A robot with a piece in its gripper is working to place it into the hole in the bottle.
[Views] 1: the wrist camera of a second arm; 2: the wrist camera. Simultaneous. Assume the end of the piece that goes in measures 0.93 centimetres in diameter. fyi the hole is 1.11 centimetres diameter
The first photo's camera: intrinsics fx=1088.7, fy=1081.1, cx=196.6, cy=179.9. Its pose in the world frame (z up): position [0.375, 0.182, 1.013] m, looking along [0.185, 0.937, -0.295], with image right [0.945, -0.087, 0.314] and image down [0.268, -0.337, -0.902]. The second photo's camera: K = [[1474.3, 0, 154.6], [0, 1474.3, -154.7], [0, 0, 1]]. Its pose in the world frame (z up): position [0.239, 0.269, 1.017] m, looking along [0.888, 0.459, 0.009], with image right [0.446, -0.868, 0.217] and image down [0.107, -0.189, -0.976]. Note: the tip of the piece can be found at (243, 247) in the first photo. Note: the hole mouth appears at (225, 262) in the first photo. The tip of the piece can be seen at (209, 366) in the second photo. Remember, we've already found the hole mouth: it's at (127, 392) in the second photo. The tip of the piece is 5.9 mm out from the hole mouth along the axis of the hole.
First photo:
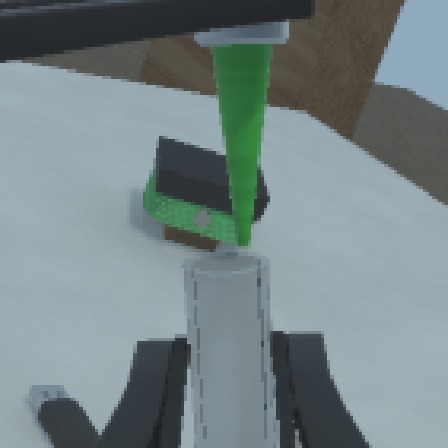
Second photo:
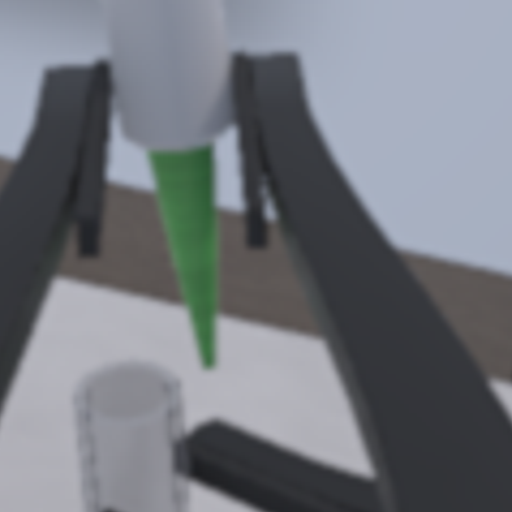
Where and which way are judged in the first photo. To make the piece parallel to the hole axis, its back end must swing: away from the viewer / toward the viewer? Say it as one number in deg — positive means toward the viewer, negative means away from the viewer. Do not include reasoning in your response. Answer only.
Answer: +6
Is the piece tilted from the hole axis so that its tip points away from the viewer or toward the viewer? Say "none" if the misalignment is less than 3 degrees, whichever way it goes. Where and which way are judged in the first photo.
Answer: Toward
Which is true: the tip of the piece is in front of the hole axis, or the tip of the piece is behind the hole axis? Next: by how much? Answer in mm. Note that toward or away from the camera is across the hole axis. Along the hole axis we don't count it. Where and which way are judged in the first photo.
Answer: In front, 11.3 mm
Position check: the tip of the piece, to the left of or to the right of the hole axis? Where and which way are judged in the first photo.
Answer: Right
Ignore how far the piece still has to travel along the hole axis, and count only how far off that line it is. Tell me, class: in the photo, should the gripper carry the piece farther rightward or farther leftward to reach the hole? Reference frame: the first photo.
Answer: It should carry it farther leftward.
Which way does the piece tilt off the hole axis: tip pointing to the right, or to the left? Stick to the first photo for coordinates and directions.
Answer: Left
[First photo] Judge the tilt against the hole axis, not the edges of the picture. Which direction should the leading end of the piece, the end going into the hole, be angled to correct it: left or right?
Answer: right
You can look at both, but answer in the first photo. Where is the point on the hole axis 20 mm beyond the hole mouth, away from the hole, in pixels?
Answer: (218, 146)
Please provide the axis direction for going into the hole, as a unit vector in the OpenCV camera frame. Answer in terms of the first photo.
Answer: [0.06, 0.97, 0.22]
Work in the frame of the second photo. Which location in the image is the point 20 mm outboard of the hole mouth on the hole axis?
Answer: (115, 255)
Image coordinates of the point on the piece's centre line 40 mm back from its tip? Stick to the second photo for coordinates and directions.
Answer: (170, 66)
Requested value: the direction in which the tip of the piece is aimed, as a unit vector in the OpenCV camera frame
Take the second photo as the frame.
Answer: [0.13, 0.98, 0.16]
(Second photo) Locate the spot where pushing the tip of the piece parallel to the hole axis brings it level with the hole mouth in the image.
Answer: (211, 406)
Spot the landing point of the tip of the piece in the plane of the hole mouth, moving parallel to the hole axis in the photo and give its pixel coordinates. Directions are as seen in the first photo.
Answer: (245, 282)
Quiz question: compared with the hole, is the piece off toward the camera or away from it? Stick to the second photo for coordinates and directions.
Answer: Toward it
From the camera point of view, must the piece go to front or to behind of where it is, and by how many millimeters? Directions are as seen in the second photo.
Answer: To behind, 4.5 mm
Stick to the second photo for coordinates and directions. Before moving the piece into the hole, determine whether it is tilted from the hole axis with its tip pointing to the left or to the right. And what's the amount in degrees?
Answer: Right, 3 degrees
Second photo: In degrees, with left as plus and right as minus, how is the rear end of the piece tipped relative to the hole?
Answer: +3°
